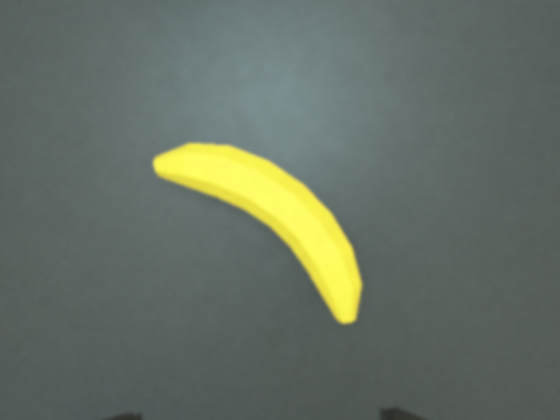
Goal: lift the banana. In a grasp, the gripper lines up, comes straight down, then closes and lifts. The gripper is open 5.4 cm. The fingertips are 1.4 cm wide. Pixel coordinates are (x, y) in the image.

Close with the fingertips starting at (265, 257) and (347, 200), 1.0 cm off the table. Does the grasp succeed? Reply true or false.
true
